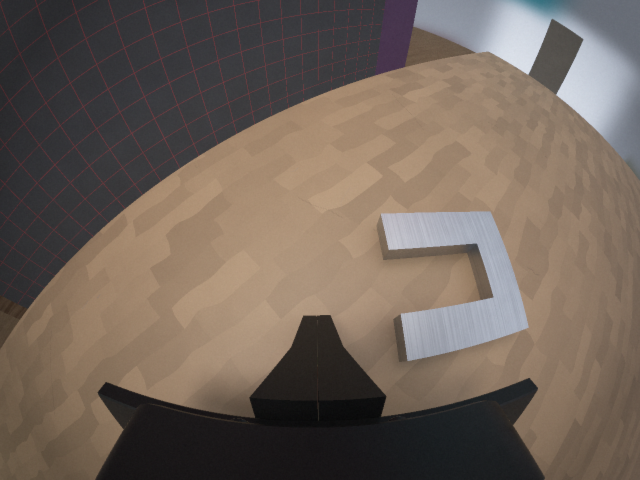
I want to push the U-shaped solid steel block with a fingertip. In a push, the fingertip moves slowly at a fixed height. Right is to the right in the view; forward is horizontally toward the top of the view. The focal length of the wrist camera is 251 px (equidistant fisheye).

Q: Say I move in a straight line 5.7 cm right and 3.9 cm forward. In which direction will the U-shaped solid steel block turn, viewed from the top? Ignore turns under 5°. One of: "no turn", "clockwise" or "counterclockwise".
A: clockwise

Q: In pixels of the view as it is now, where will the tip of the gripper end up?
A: (427, 244)

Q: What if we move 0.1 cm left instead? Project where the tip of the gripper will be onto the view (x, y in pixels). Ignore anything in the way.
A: (315, 323)

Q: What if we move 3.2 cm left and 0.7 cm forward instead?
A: (245, 305)

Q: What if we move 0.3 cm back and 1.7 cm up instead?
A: (316, 323)
